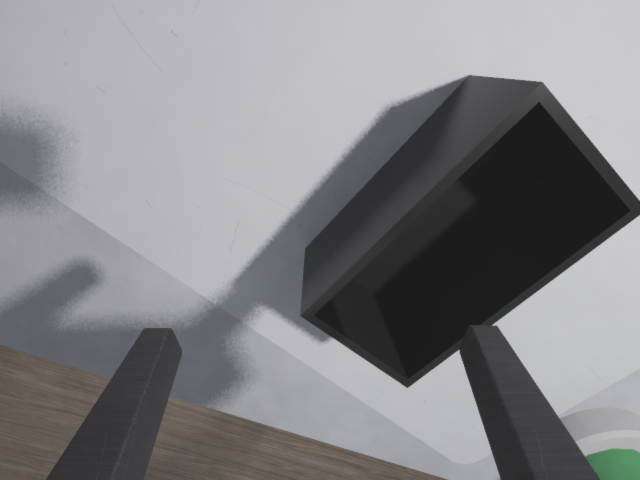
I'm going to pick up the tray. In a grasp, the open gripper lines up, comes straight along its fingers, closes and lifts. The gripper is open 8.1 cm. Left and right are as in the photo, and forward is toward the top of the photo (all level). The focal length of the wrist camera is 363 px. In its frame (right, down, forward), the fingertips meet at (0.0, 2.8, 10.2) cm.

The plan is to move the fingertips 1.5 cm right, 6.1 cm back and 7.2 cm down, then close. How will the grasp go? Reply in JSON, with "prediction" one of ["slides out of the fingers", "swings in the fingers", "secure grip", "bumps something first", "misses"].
{"prediction": "slides out of the fingers"}
